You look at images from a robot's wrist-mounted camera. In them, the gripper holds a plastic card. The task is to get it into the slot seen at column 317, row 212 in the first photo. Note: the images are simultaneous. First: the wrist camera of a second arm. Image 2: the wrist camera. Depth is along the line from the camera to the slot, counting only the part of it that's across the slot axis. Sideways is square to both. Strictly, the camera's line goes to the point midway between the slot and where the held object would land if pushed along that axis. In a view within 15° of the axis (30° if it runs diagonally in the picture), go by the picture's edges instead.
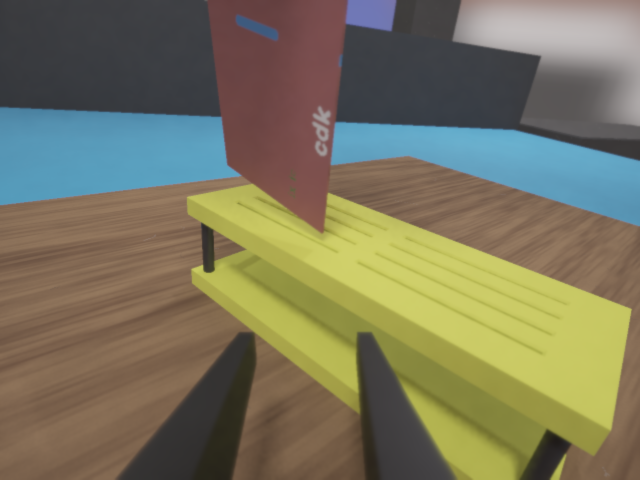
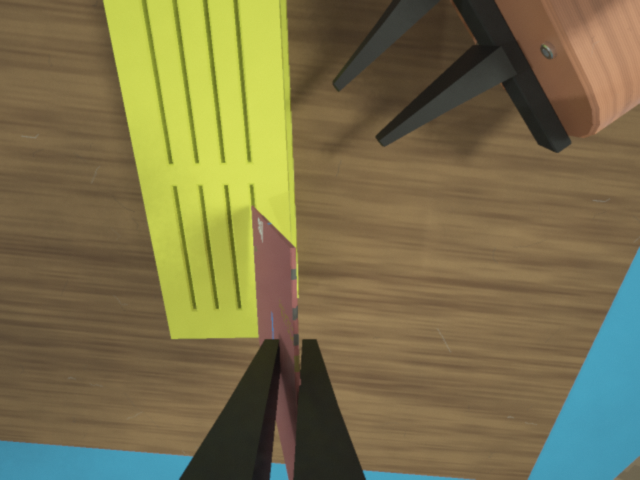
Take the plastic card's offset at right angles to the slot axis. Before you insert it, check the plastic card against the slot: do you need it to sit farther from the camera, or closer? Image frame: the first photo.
Farther
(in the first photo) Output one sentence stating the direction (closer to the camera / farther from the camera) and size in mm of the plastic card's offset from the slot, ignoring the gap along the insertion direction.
The plastic card is 10.0 mm closer to the camera.
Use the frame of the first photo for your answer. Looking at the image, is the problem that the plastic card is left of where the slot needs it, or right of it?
It's left of it.
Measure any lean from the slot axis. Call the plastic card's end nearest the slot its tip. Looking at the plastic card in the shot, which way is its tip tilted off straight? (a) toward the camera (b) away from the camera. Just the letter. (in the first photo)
b
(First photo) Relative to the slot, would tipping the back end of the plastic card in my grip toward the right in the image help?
Yes
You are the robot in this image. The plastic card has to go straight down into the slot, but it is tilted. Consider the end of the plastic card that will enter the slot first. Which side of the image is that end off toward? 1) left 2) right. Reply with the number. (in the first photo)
2
